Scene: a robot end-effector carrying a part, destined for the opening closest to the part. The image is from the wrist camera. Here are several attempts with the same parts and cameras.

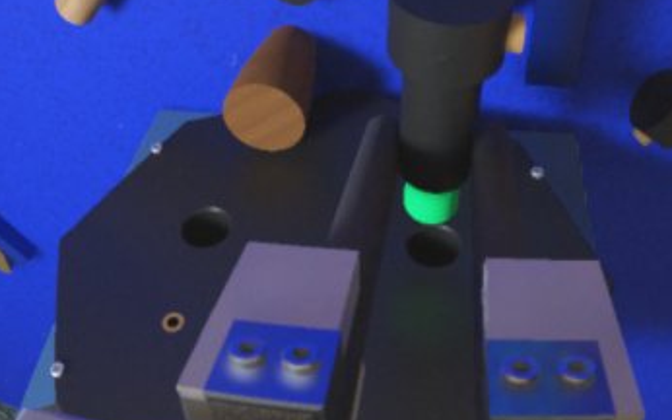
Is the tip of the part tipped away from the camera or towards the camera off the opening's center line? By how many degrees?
Away, 4°

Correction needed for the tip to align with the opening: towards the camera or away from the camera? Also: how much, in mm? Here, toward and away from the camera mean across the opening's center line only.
Away, 1 mm

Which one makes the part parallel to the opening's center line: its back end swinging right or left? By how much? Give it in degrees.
Left, 3°

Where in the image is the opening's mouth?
(434, 245)

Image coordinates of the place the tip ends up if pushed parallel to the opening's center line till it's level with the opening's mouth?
(430, 247)

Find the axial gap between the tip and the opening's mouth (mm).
22 mm

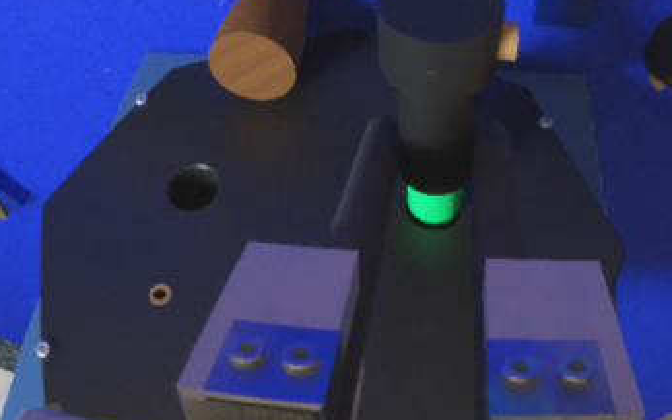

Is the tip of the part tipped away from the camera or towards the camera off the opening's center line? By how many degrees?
0°

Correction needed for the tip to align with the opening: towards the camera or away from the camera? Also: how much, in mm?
0 mm

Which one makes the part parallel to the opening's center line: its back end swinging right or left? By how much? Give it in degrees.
0°

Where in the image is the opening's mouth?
(434, 205)

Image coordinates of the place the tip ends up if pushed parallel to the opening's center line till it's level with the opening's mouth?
(434, 204)

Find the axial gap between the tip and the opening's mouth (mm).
2 mm

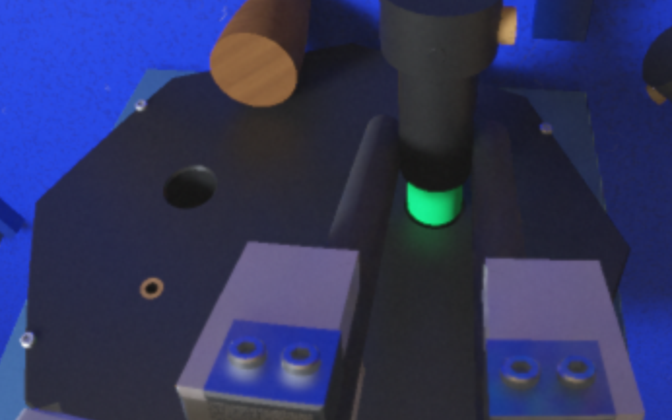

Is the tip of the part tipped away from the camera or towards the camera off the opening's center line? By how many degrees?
0°

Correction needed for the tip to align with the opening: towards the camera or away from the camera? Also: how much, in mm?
0 mm

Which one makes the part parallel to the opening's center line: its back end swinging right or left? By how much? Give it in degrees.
0°

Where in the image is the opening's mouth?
(434, 205)

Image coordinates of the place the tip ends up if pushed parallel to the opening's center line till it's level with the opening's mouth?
(434, 205)

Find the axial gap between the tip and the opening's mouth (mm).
0 mm

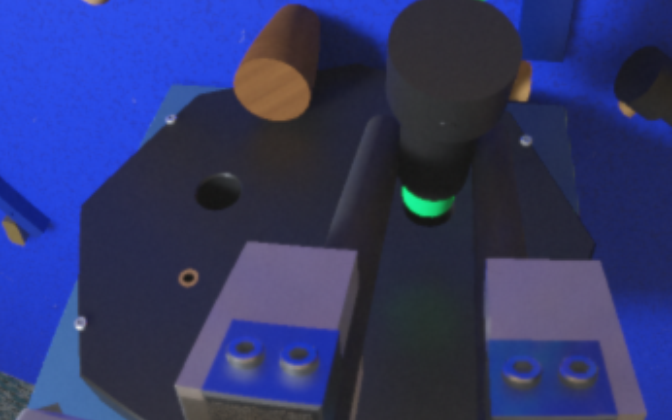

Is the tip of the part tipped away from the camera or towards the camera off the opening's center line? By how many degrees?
Away, 17°

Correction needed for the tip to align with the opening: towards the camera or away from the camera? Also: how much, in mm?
Away, 17 mm

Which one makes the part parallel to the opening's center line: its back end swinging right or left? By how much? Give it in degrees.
Left, 4°

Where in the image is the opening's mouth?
(429, 206)

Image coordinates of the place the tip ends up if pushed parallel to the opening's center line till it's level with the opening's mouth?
(428, 243)

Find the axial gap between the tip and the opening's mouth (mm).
27 mm

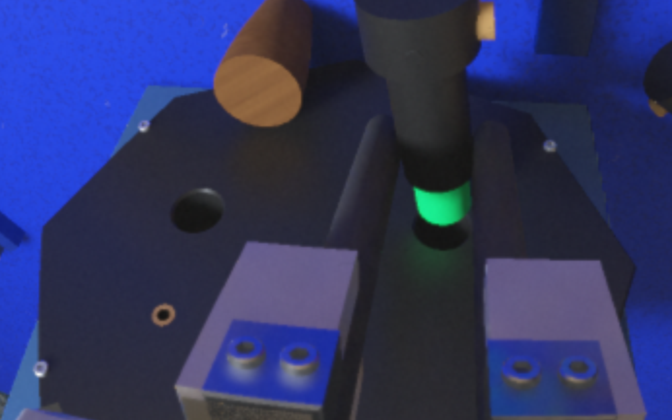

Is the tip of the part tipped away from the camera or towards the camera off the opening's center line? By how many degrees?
0°

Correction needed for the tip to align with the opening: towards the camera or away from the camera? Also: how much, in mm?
Towards, 4 mm

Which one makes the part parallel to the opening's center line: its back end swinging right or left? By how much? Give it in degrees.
Right, 7°

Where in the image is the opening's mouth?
(442, 226)

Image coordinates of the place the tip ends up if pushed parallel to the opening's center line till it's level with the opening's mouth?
(444, 216)

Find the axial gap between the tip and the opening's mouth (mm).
6 mm

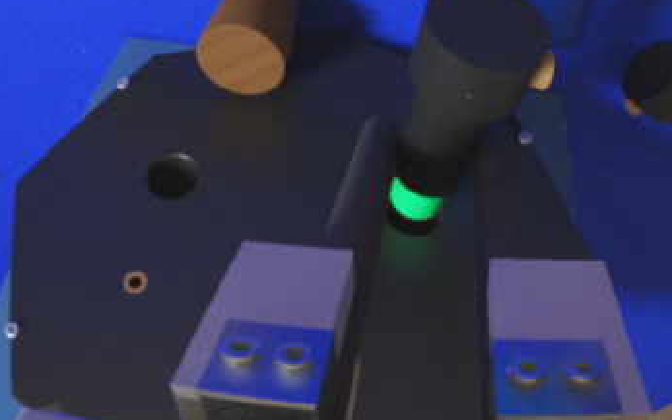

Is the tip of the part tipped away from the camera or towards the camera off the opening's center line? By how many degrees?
Away, 5°

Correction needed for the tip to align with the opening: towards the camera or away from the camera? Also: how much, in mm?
Towards, 2 mm

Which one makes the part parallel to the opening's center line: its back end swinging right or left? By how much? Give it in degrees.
Left, 7°

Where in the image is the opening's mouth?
(414, 211)

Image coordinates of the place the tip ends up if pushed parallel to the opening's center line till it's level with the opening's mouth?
(415, 206)

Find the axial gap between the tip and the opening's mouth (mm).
5 mm
